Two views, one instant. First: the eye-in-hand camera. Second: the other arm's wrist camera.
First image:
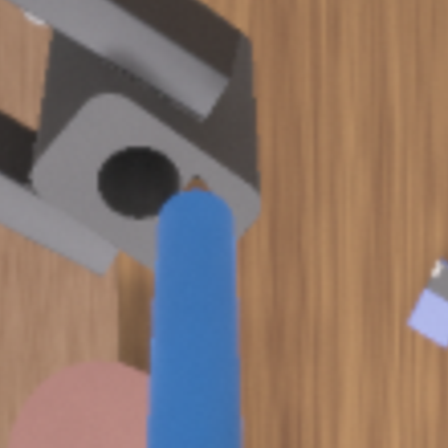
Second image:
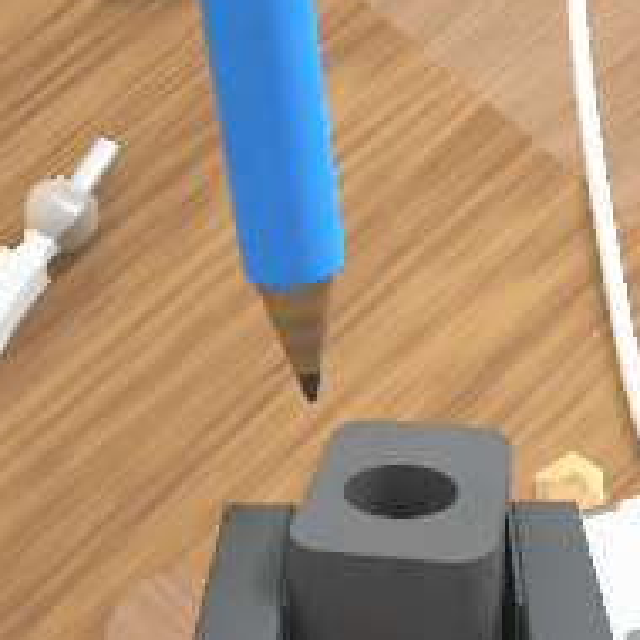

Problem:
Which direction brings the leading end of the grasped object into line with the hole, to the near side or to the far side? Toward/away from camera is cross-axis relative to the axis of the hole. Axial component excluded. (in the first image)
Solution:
Far side
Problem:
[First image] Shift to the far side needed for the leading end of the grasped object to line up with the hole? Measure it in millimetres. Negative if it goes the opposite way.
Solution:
7.0
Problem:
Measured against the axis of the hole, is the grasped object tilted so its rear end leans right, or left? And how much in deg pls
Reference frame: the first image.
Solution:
Left, 0.5°
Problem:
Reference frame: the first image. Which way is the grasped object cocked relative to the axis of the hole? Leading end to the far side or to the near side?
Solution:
Far side
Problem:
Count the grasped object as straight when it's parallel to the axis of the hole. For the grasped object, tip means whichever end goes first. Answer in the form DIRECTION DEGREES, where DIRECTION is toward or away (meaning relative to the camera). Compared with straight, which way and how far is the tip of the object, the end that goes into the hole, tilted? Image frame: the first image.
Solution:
away 7.0
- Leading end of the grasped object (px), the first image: (196, 177)
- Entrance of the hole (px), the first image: (139, 183)
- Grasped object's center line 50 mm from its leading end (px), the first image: (195, 332)
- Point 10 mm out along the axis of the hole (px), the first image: (137, 216)
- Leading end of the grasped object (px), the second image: (312, 400)
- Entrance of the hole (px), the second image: (400, 490)
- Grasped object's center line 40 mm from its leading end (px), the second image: (264, 62)
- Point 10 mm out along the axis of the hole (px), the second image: (401, 413)
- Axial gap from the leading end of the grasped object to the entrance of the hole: 9.6 mm
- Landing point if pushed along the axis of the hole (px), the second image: (313, 471)
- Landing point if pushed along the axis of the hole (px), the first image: (196, 147)
